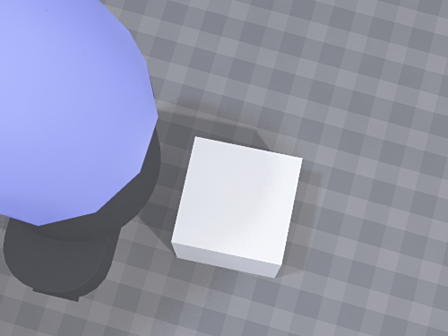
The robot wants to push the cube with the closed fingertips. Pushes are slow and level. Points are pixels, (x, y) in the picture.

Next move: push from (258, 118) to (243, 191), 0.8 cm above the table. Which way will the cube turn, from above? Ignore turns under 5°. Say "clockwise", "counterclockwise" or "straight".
straight
